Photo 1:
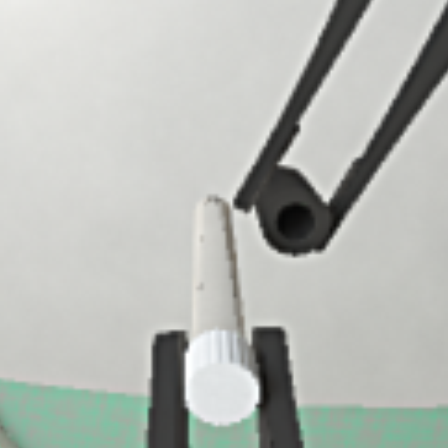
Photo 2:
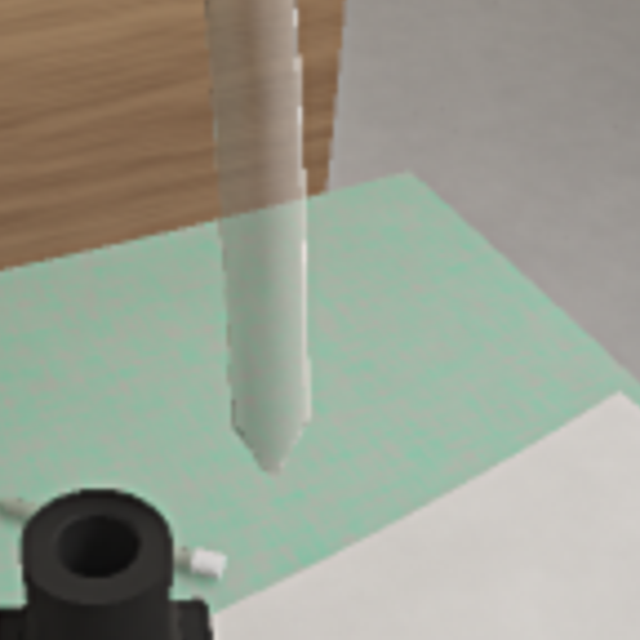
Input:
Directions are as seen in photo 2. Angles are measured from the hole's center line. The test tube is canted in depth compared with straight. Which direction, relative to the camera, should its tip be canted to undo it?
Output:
Away from the camera
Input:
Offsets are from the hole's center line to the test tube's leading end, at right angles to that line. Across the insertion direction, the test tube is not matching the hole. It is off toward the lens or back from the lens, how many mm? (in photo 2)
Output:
Back from the lens, 7.4 mm.
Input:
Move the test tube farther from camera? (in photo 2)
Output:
No
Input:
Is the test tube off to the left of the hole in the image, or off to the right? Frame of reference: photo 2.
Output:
It's off to the right.
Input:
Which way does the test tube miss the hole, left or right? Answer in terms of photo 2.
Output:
right
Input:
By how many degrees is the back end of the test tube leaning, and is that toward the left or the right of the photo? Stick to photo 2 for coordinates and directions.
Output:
5°, toward the left.
